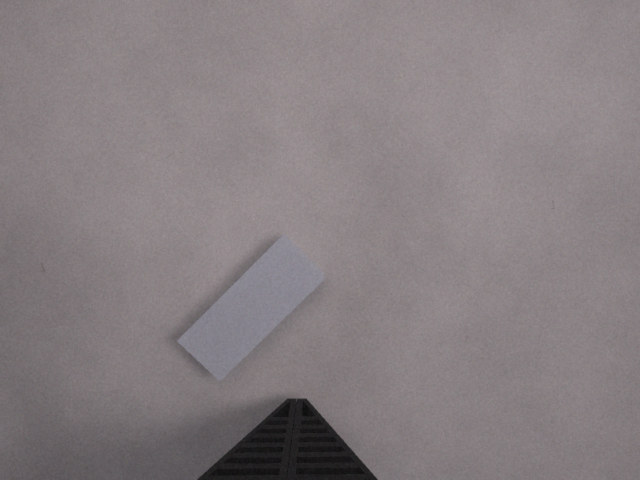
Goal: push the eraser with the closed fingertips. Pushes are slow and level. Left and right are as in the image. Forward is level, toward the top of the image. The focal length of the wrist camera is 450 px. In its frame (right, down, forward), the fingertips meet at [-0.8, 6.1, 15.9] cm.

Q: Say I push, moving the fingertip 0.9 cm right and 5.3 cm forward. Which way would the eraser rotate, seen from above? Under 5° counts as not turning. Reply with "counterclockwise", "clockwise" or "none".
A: counterclockwise

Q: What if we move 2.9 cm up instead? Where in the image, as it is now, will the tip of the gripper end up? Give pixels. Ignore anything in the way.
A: [291, 461]

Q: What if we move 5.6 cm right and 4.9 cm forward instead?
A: [460, 274]
